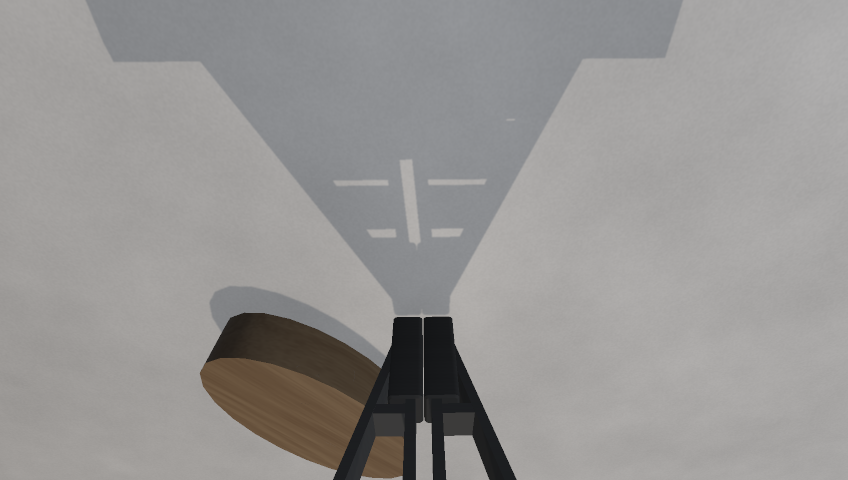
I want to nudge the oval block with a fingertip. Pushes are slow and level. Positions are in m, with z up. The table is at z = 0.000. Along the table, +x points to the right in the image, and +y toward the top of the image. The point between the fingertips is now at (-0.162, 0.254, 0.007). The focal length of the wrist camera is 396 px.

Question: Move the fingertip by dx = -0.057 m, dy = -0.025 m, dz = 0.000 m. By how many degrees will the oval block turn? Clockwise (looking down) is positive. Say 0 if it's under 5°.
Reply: -45

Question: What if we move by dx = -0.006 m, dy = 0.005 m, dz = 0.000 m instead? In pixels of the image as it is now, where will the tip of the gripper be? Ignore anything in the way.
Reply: (400, 317)
